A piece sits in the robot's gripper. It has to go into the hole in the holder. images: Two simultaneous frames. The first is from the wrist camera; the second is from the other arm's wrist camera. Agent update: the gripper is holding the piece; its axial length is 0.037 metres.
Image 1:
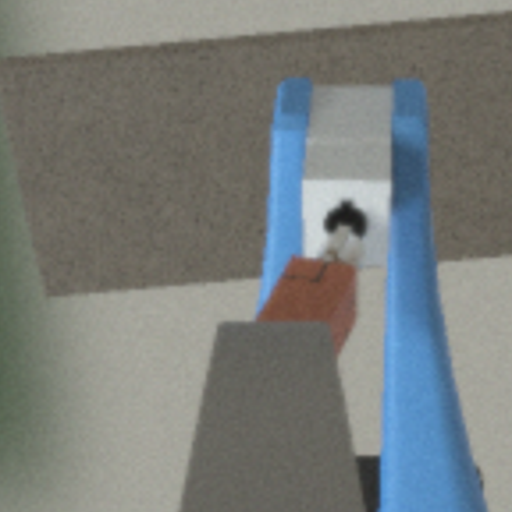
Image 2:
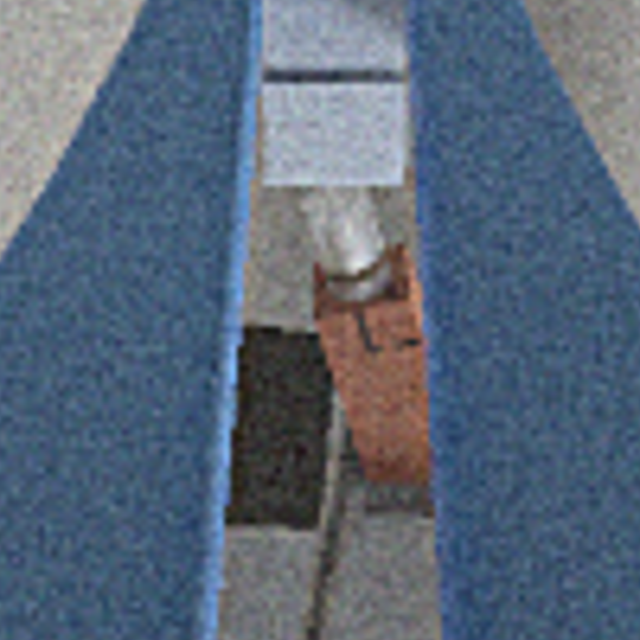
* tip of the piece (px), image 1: (345, 249)
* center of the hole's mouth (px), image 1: (346, 224)
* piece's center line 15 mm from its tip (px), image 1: (309, 316)
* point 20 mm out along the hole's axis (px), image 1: (340, 310)
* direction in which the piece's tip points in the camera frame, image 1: [0.32, -0.63, 0.71]
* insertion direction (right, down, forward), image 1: [0.06, -0.63, 0.77]
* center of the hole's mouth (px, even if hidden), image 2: (335, 138)
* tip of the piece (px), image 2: (334, 198)
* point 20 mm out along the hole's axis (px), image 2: (335, 326)
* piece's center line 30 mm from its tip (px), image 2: (419, 464)
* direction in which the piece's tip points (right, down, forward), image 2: [-0.26, -0.88, -0.40]
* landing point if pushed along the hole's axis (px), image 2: (334, 138)
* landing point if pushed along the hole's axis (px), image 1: (346, 224)
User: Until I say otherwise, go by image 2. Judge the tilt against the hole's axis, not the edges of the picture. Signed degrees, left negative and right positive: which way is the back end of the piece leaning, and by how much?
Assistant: +14.9°
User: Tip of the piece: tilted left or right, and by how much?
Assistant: Left by 14.9°
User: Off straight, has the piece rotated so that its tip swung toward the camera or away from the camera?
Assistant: Away from the camera
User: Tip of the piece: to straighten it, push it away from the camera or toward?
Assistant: Toward
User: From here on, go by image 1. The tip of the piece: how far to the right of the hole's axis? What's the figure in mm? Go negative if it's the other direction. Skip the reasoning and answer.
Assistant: 0.1
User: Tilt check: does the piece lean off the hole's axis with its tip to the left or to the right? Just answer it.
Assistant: right
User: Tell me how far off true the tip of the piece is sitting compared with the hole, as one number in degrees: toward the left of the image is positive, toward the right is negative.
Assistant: -14.8°
